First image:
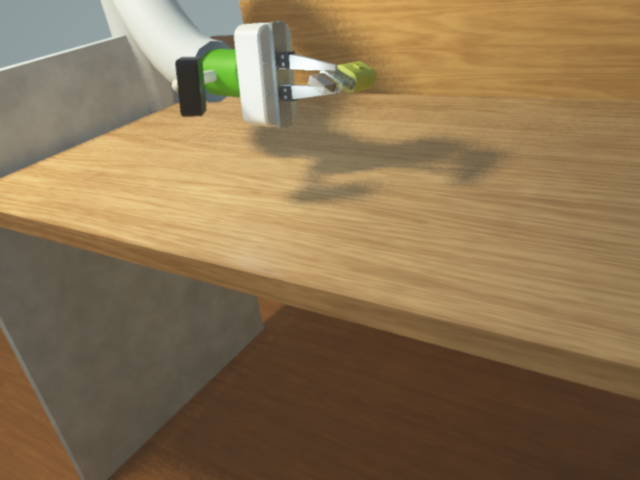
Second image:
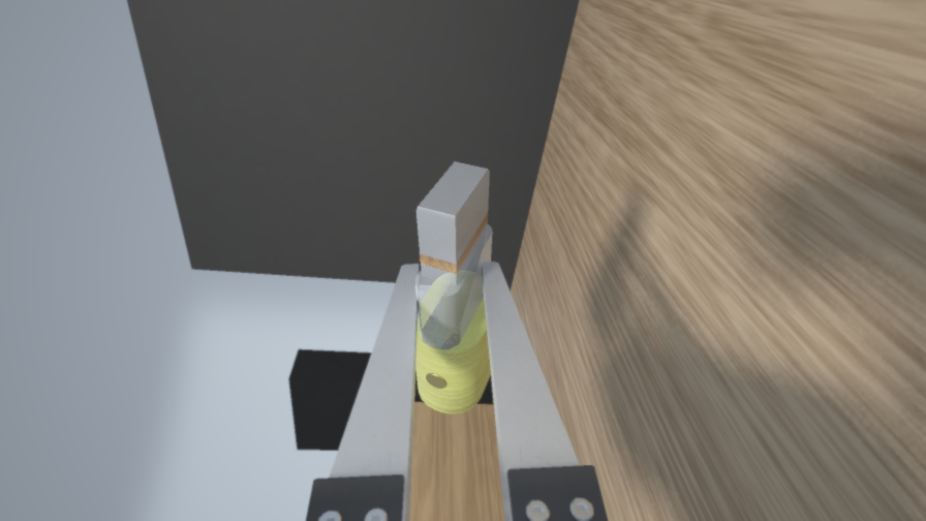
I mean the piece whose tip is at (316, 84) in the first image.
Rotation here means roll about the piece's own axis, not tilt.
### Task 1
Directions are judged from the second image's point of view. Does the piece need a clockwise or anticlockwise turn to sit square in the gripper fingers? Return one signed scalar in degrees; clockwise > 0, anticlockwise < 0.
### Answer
-25
